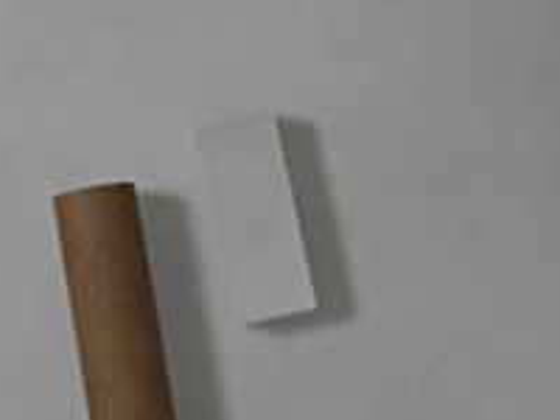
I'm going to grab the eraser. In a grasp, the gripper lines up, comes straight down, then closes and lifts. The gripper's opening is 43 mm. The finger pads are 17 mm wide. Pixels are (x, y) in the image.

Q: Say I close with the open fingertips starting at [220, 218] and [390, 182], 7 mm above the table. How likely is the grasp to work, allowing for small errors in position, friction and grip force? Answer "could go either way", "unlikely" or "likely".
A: could go either way
